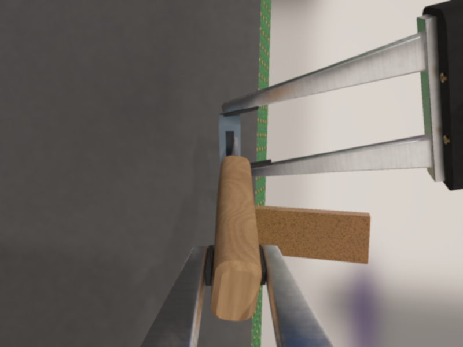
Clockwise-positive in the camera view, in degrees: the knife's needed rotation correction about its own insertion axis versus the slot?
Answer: -8.3°
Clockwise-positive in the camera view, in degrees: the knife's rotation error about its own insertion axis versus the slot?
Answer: 8.3°
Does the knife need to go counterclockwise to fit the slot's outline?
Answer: Yes
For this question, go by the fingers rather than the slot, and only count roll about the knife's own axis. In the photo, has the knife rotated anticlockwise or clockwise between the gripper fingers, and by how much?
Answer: It has rotated 8.3° clockwise between the fingers.
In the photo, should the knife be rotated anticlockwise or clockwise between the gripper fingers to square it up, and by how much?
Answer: It should be rotated 8.3° anticlockwise between the fingers.
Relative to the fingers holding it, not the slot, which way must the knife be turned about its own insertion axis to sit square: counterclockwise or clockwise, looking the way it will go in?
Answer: Counterclockwise
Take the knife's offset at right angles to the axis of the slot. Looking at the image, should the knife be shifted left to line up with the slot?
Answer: Yes
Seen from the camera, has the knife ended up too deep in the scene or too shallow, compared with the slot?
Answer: Too shallow
